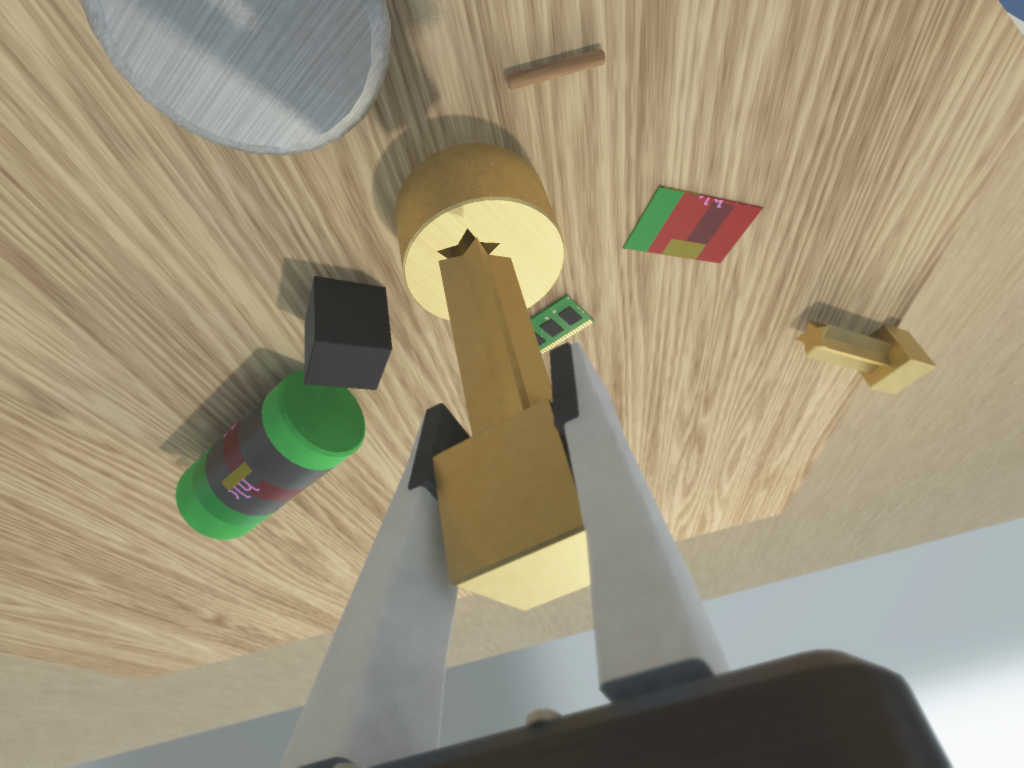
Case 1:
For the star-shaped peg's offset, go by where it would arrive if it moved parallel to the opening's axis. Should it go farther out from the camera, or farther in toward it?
Farther out from the camera, 21.3 mm.
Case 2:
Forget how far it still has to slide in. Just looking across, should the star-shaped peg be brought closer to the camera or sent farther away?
farther away
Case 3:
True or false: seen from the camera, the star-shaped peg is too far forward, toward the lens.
True
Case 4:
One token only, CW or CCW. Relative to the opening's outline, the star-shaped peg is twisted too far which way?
CW
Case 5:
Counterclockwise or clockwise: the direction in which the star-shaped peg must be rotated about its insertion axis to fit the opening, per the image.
counterclockwise
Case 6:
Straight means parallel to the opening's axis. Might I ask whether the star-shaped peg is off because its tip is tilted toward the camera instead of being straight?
No
